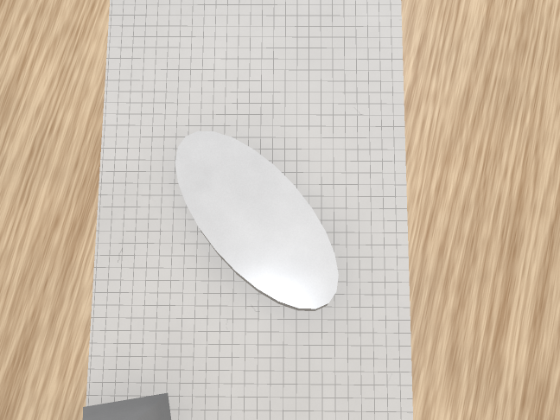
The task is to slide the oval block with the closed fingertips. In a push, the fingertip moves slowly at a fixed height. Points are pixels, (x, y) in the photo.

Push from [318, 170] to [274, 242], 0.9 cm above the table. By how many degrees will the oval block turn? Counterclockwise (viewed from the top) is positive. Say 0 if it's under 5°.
-30
